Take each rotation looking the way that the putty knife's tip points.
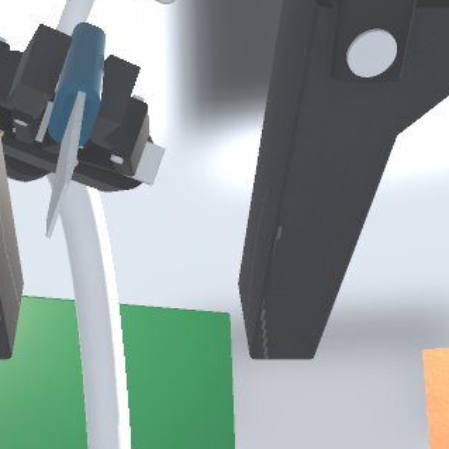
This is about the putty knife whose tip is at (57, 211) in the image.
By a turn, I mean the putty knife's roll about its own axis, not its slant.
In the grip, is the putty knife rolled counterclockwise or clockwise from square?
clockwise
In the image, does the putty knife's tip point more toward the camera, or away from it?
toward
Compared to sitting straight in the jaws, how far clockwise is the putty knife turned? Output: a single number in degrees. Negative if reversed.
3
